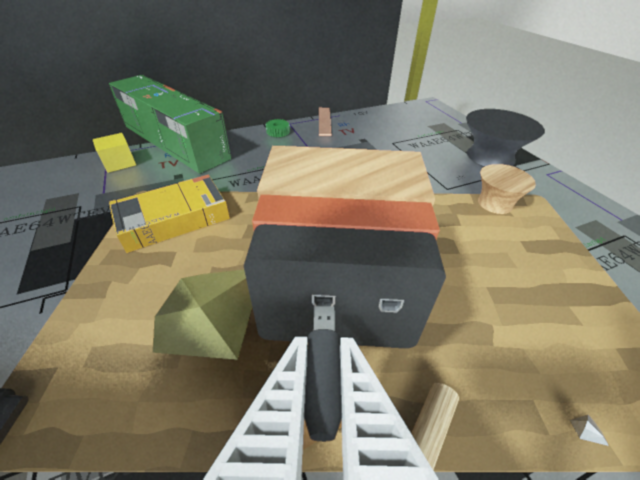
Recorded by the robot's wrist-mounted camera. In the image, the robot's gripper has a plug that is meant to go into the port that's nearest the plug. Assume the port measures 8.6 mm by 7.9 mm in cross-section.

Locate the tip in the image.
(324, 311)
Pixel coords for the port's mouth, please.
(323, 301)
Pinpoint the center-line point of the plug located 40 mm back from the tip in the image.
(322, 412)
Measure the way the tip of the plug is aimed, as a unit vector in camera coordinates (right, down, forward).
[0.02, -0.67, 0.74]
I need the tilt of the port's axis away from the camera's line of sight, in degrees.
54.5°
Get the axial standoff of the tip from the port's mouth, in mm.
10.7 mm
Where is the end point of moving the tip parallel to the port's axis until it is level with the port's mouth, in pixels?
(325, 290)
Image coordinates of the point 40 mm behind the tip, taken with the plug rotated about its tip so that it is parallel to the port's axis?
(318, 413)
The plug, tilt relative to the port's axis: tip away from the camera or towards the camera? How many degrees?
away, 1.7°
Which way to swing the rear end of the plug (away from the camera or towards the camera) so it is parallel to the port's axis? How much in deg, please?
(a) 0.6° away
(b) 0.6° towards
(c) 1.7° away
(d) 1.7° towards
c
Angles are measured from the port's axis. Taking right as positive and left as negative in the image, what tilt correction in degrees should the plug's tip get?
2.3°
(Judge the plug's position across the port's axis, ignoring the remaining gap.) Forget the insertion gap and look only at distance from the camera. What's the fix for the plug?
Move it away from the camera.
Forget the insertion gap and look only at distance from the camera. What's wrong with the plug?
Too close to the camera.
